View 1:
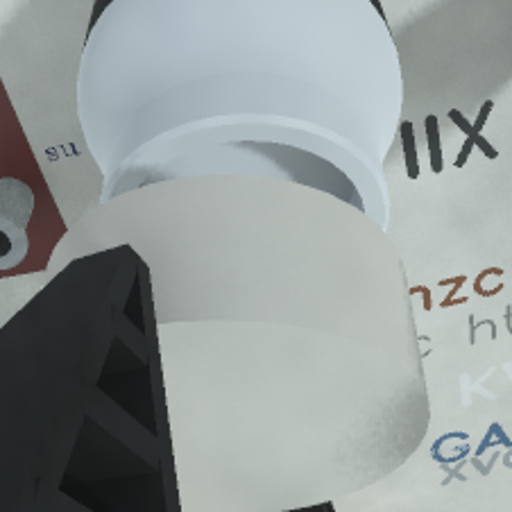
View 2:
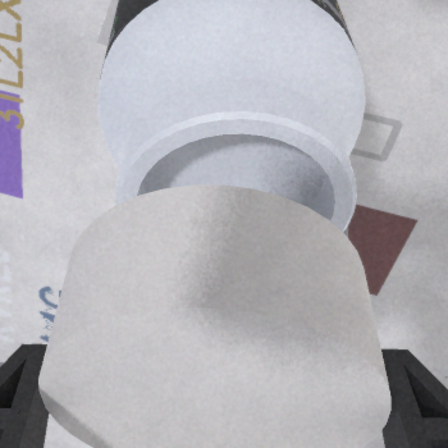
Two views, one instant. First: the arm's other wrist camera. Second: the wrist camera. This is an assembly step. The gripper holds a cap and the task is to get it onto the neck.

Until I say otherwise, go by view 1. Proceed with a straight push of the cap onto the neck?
Not yet. Move the cap 3.5 mm right and 3.7 mm farther from the camera. Then guide it straight on.
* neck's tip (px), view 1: (245, 230)
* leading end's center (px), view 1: (225, 306)
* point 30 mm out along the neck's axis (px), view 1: (249, 380)
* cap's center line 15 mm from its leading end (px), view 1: (223, 388)
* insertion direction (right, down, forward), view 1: [0.05, -0.64, 0.77]
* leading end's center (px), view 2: (213, 288)
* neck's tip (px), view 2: (234, 210)
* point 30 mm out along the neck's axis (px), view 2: (241, 335)
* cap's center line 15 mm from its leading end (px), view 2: (211, 360)
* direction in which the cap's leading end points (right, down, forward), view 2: [0.08, -0.64, 0.76]
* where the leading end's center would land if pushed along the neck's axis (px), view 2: (212, 215)
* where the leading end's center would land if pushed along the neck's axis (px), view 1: (224, 217)
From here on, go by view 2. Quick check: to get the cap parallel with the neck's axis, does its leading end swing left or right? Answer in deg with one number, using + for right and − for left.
-2.1
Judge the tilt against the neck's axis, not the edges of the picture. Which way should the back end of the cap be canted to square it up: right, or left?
It should be canted right.
